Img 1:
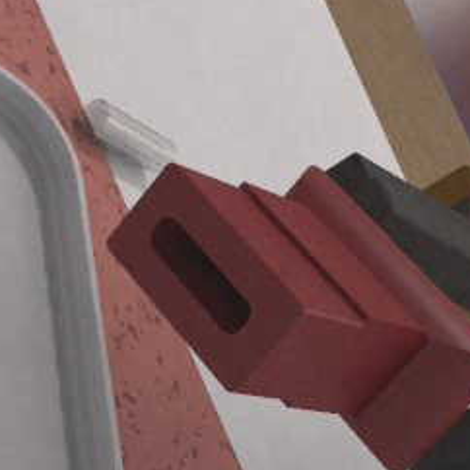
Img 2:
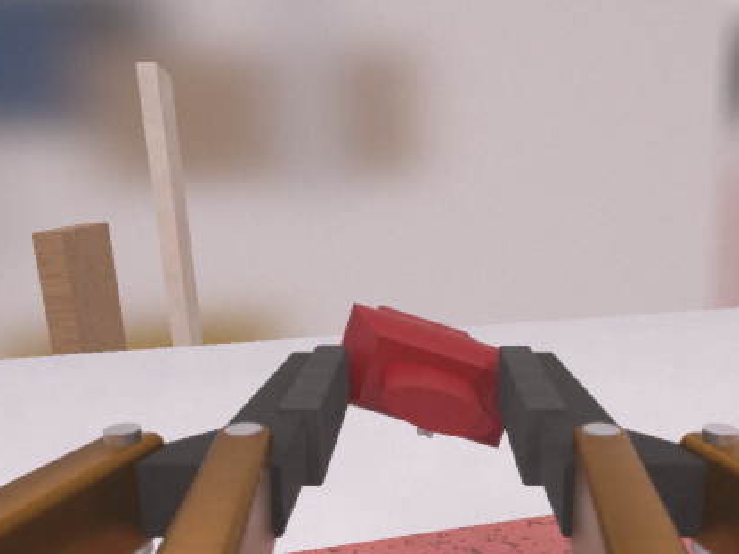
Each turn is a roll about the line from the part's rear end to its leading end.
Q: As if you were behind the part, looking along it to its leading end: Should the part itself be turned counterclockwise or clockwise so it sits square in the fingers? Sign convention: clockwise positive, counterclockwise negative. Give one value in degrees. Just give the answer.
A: -18
